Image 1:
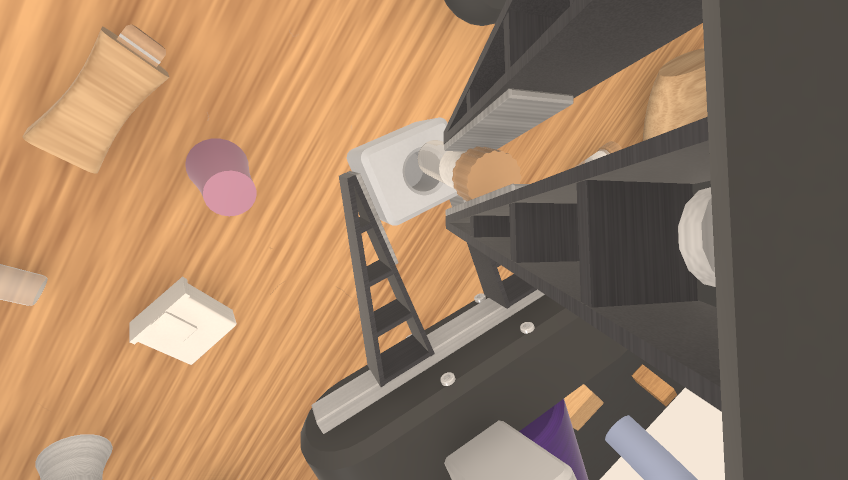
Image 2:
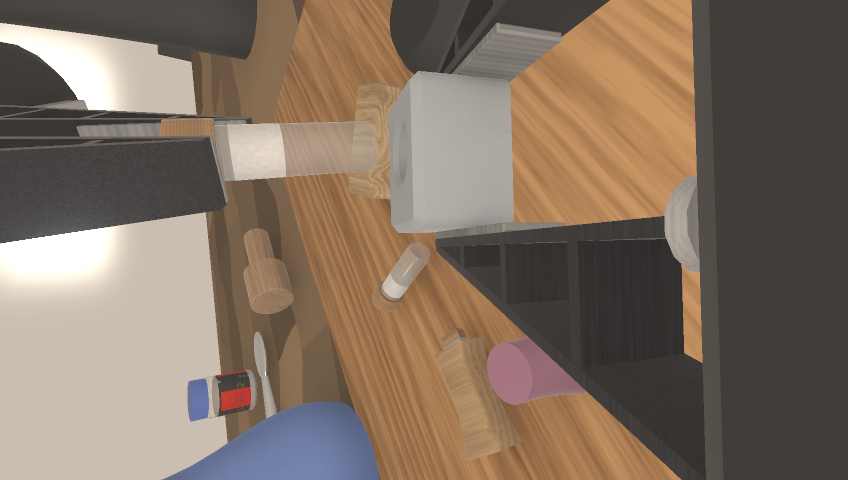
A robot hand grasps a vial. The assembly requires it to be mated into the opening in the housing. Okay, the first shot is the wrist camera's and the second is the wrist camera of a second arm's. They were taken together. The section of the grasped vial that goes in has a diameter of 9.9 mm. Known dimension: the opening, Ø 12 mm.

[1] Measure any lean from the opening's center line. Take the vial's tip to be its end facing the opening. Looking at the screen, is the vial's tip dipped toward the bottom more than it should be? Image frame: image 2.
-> No

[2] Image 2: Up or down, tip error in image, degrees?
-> Up 5°

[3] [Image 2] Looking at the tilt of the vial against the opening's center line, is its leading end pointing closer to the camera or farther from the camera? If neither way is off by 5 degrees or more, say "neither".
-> Farther

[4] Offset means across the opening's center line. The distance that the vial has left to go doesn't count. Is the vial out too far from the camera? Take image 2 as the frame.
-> Yes
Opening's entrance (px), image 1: (425, 171)
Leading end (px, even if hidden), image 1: (433, 157)
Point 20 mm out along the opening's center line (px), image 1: (456, 174)
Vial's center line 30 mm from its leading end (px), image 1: (481, 176)
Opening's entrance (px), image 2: (399, 151)
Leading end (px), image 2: (371, 146)
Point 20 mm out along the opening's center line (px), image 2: (295, 147)
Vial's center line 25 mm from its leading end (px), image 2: (239, 152)
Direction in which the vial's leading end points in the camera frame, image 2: [0.92, -0.13, 0.36]
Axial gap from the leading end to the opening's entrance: 5 mm
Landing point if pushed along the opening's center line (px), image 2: (396, 147)
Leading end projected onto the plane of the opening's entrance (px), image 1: (426, 157)
